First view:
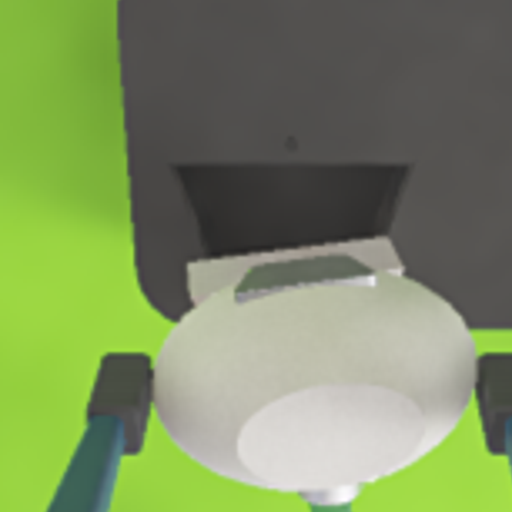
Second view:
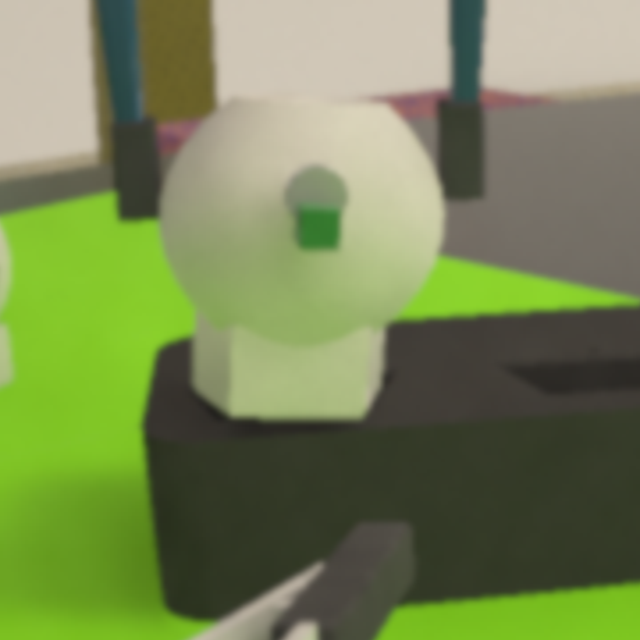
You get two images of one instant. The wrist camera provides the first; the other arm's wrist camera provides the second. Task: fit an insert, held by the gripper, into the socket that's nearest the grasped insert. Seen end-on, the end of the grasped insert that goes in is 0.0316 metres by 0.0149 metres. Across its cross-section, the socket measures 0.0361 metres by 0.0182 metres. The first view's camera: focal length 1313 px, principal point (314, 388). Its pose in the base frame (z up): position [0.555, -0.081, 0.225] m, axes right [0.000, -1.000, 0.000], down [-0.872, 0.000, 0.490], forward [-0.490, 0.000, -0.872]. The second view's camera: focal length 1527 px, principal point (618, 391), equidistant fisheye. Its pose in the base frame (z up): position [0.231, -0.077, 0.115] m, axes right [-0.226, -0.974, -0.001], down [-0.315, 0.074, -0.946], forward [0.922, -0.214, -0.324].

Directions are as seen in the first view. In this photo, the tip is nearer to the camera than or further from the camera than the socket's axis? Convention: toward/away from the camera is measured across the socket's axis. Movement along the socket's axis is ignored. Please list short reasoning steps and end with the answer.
The first view: tip at (292, 291), socket at (292, 221)
The second view: tip at (292, 404), socket at (291, 395)
Let g be the gap along the axis, d the offset away from the first view's camera, and s the offset to the right in the first view
s ≈ 0.4 mm
In the first view it looks 11.1 mm out along the axis: 0.38 g + 0.93 d = 11.1
In the second view it looks -1.4 mm out along the axis: 0.95 g - 0.32 d - 0.01 s = -1.4
Solving: g = 2.2 mm, d = 11.0 mm
Answer: Further

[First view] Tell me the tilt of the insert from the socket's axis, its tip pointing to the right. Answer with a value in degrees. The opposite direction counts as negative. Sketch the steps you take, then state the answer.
Tip at (292, 291)
30 mm back along its center line: (314, 371)
If it were straight, that would be at (289, 381)
The difference has a component of 24.7 px to the right
At about 7.17 px/mm, that's 24.7 / 7.17 = 3.4 mm
Its rear end leans asin(3.4 / 30) = 7° that way, so its tip points to the left
Answer: -7

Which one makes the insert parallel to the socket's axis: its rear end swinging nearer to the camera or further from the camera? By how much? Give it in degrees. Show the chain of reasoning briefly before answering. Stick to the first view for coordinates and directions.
If it were straight, the insert would be seen about 25° from end-on
It's seen about 23° from end-on
Its rear end leans 25 - 23 = 2° nearer to the camera, so its tip points further from the camera
Answer: 2° further

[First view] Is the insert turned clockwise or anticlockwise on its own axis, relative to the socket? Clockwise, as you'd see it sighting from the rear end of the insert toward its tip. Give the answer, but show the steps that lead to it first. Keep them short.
Across its tip, its midline runs from (202, 303) to (381, 279)
Matched to the socket, that would run from (201, 295) to (381, 287)
So it's rolled about 5° anticlockwise
Answer: Anticlockwise
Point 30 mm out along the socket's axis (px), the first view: (289, 303)
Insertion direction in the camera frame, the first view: [0.00, -0.49, 0.87]
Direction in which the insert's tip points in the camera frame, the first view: [-0.12, -0.44, 0.89]
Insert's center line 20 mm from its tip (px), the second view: (298, 283)
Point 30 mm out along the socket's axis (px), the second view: (280, 222)
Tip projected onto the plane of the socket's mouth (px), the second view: (293, 417)
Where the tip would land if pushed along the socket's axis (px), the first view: (292, 285)

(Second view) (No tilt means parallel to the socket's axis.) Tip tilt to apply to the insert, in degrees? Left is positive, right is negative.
-7°

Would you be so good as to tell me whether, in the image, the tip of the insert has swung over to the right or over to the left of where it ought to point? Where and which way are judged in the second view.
It has swung 7° over to the left.
